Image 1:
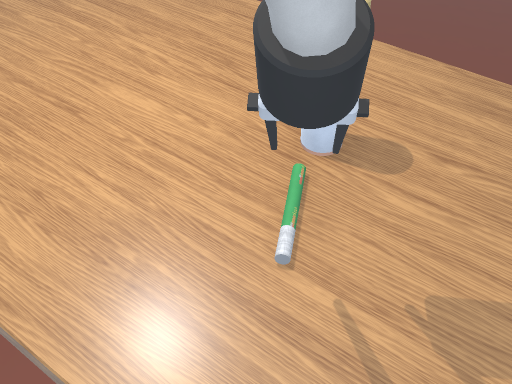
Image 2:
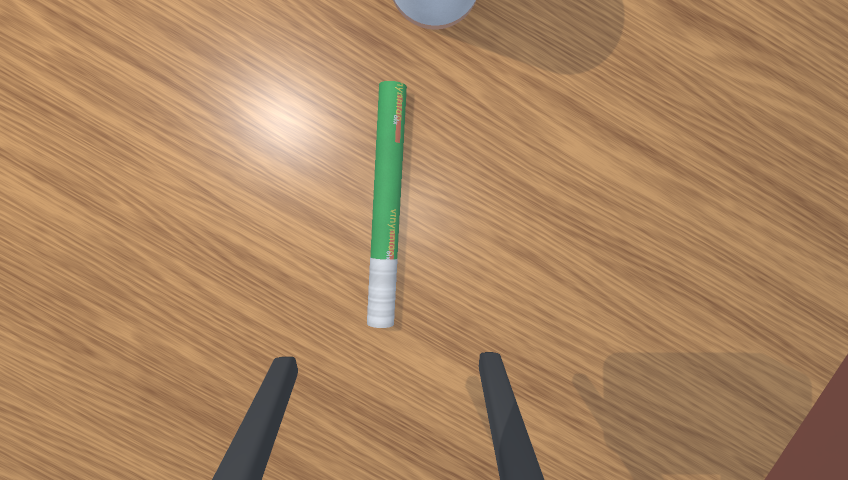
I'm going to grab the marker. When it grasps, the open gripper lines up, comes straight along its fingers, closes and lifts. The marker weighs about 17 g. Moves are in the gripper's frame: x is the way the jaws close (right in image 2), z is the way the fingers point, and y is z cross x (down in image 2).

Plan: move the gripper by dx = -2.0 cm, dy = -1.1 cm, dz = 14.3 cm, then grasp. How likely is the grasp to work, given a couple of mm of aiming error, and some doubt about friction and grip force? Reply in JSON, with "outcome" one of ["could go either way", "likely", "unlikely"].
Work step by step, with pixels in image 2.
Open fingertips: [325, 162] and [409, 161]
Their height above the table: 0.9 cm
Way in: clear.
The fingers overlap it by 1.0 cm from their tips.
Width at the pads: 1.5 cm
Once gripped, the pads press on it about 10° from head-on.
Weight: about 17 g
Center of mass: [386, 207]
The pads can hold that.
Answer: {"outcome": "likely"}
